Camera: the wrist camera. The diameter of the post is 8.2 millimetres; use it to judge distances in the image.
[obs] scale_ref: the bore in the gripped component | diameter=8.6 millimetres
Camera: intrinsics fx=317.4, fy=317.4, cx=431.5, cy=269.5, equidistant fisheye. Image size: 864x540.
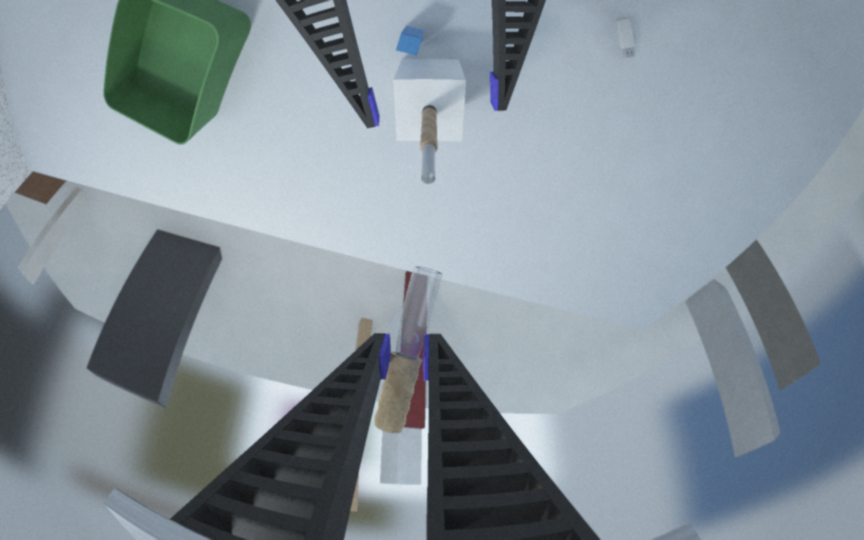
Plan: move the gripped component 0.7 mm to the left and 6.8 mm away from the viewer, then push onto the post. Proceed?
Not yet. That move goes the wrong way. Tilt the gripped component's tail end 14 degrees to the right and 32 degrees toward the viewer, pivoting on its leading end. Move the gripped component 0.7 mm to the left and 6.8 mm toward the viewer. Then slide it straight on.
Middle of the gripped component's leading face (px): (428, 270)
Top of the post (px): (428, 180)
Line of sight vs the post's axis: 34 degrees
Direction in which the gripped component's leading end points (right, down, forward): [0.25, -0.96, 0.12]
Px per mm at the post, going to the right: 1.8
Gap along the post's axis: 59.3 mm
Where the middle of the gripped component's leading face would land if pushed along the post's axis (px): (429, 190)
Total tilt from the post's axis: 35 degrees
